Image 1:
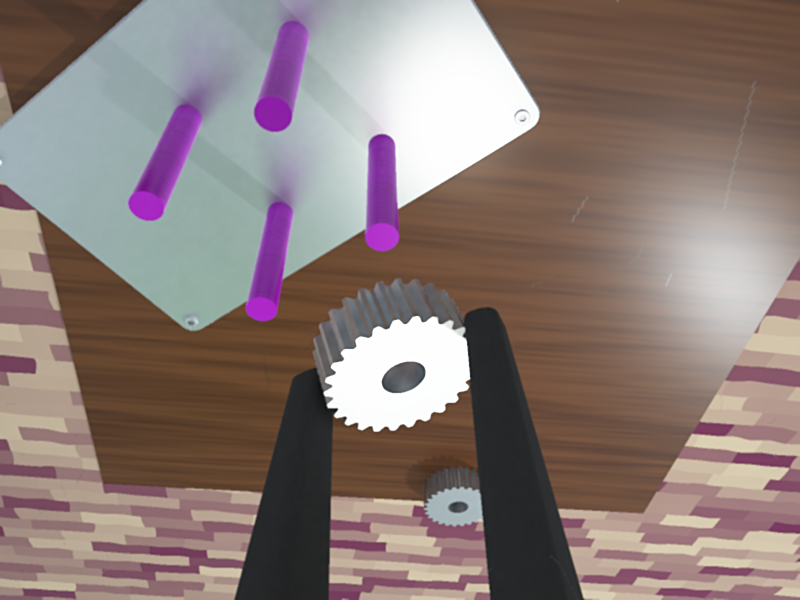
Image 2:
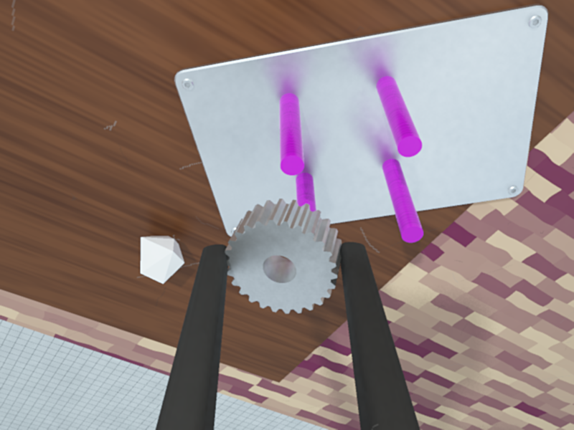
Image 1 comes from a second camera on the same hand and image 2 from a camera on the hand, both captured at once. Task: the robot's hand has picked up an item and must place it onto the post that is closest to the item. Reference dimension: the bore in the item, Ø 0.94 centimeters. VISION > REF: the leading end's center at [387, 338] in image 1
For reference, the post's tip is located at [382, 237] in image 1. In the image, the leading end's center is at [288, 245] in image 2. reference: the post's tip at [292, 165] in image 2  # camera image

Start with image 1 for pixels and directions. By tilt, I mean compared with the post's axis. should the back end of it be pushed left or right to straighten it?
left
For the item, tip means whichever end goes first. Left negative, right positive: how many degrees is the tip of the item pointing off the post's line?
-15°
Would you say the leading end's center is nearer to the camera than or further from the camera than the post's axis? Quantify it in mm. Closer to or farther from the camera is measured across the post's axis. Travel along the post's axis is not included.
Nearer, 2 mm
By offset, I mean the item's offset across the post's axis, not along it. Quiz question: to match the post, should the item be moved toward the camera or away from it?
Away from it
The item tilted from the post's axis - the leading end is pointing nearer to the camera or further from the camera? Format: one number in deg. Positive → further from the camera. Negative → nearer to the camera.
-1
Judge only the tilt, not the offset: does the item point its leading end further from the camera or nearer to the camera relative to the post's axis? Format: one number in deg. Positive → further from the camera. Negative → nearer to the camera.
-1
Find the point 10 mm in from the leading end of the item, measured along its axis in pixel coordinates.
[401, 372]
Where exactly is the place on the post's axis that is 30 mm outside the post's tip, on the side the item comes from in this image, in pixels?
[382, 316]
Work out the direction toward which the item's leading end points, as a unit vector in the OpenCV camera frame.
[-0.29, -0.64, 0.71]
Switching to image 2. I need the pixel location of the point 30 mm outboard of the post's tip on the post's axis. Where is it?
[294, 220]
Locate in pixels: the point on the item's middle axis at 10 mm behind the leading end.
[280, 266]
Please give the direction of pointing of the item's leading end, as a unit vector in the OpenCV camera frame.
[0.21, -0.51, 0.83]
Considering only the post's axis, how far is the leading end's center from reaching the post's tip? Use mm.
39 mm
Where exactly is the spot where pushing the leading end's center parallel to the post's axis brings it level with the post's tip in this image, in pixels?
[286, 169]
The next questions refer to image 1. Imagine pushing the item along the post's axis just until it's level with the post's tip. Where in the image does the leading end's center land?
[386, 229]
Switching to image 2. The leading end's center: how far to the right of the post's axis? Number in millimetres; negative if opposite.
-2
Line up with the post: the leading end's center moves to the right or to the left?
Right
